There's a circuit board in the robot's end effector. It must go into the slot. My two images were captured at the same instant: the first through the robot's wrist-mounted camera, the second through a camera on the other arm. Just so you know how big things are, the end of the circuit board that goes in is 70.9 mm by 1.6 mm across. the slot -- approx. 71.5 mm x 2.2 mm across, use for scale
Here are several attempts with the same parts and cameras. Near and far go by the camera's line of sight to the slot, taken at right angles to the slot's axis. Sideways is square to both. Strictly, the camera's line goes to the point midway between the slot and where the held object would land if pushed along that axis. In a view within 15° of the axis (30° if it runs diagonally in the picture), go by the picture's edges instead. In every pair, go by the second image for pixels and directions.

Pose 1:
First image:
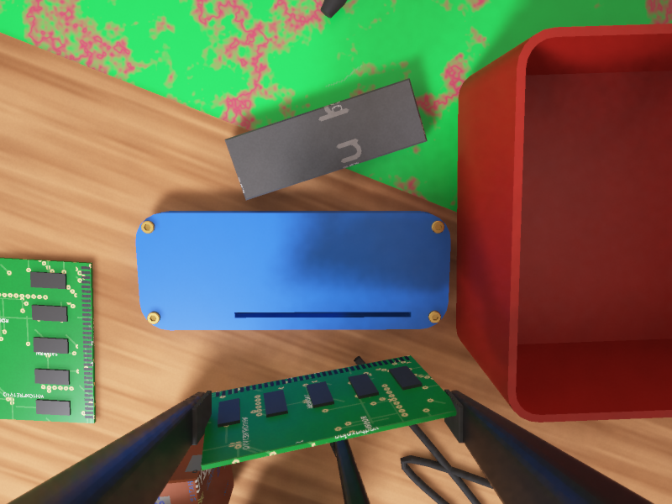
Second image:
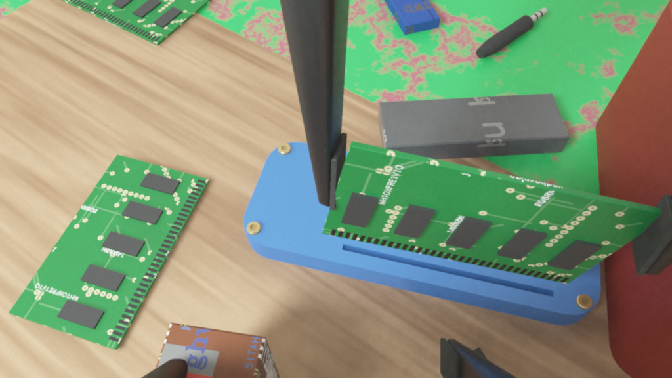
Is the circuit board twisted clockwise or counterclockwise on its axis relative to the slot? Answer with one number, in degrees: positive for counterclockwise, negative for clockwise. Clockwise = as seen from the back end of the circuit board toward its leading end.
6

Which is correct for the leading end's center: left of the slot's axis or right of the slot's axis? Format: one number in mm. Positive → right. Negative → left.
-0.9

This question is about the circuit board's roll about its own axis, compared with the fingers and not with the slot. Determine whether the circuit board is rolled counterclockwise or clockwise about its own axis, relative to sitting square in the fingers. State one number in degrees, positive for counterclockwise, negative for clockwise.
6

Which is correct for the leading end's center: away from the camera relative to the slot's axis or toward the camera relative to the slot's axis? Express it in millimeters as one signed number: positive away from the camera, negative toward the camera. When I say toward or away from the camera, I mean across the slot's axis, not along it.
-12.5

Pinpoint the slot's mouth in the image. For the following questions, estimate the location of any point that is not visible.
(445, 269)

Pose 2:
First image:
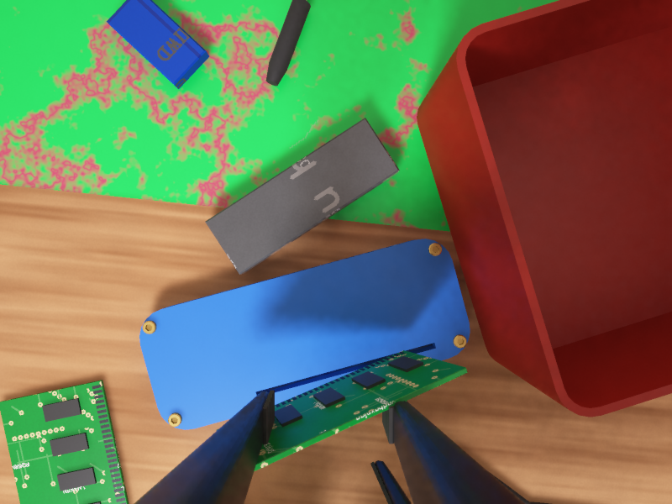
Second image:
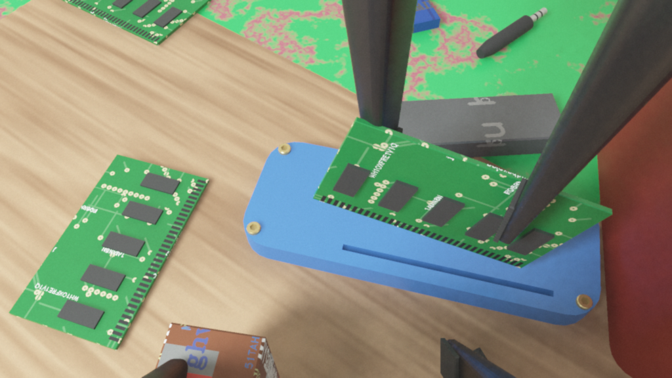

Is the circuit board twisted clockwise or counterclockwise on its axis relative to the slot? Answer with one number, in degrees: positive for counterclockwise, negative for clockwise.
3

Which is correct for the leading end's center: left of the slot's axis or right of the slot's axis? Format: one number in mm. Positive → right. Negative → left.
-11.1

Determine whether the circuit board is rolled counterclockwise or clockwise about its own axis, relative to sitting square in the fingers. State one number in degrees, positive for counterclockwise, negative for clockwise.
19

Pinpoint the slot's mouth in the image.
(445, 269)

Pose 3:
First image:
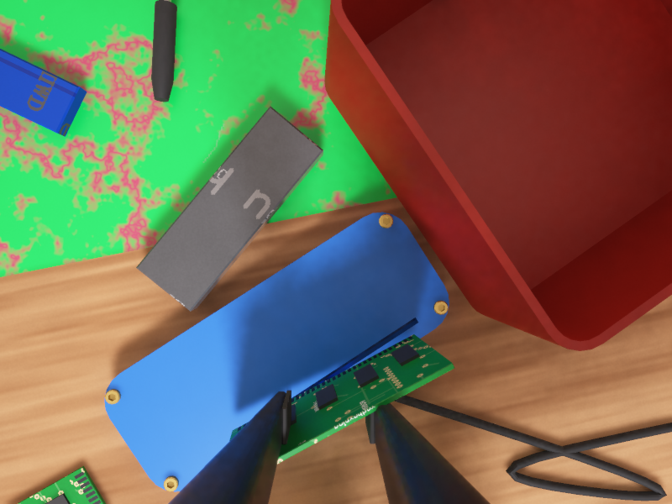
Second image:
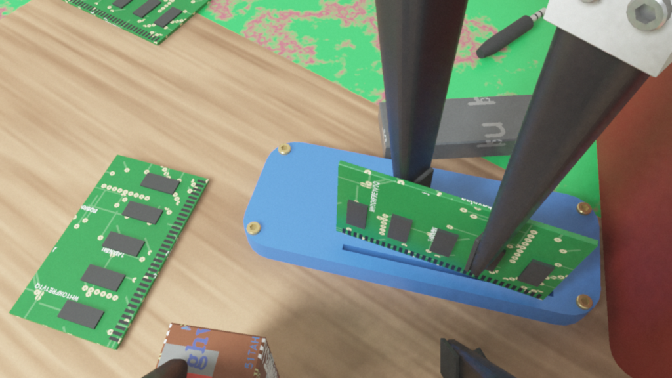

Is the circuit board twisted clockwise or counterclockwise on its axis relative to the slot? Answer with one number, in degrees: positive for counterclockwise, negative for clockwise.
-6

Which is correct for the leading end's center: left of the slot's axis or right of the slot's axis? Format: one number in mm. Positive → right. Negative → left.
-3.4

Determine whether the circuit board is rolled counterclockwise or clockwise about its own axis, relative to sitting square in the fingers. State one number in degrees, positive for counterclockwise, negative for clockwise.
27

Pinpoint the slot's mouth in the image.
(445, 269)

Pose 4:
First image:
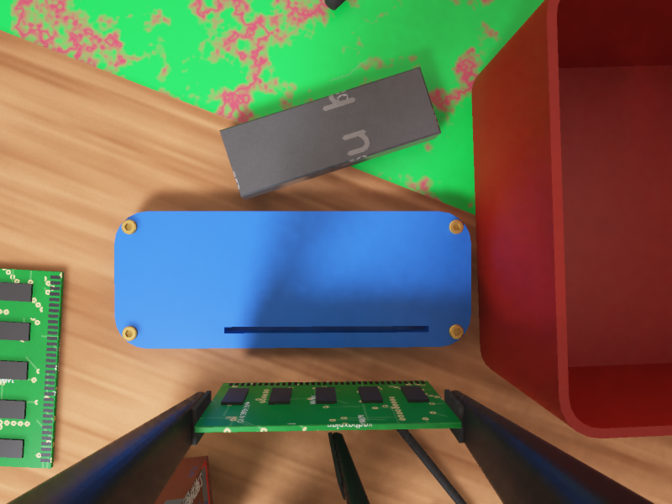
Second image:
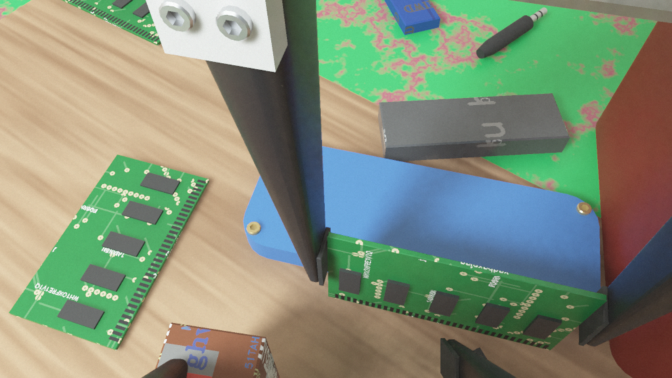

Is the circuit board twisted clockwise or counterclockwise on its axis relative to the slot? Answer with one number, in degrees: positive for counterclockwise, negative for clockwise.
0

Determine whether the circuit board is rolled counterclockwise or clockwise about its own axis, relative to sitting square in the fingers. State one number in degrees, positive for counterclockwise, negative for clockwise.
0

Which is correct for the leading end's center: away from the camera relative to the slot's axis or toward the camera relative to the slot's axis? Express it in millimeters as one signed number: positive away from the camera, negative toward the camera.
-18.5

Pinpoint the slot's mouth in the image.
(445, 269)
